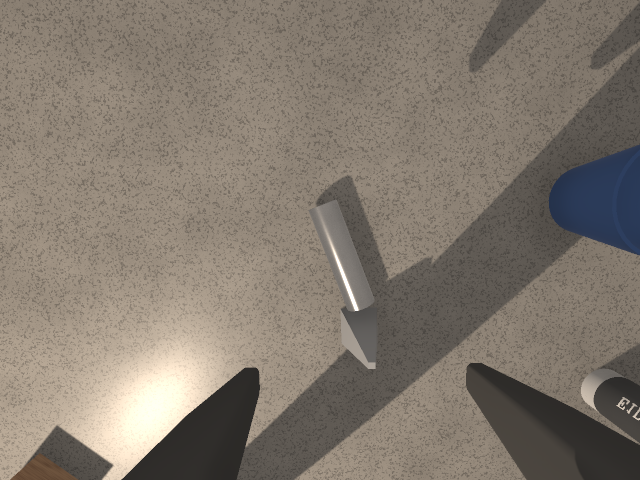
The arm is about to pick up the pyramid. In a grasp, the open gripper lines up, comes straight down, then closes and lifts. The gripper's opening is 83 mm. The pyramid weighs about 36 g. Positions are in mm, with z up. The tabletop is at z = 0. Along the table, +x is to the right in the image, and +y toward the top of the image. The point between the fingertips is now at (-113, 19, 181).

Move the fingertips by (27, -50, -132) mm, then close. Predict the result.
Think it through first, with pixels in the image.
Open fingertips: (322, 345) and (420, 343)
Their height above the table: 49 mm
Way in: clear.
The fingers overlap it by 27 mm from their tips.
Width at the pads: 16 mm
Once gripped, the pads press on it about 10° from head-on.
Weight: about 36 g
Center of mass: (362, 334), 3 mm horizontally from the middle of where it's gripped
The pads can hold that.
Answer: It's held firmly, and lifts cleanly.

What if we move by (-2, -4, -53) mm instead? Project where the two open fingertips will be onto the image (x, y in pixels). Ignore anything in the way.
(274, 333) and (418, 330)

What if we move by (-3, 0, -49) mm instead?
(272, 330) and (420, 327)
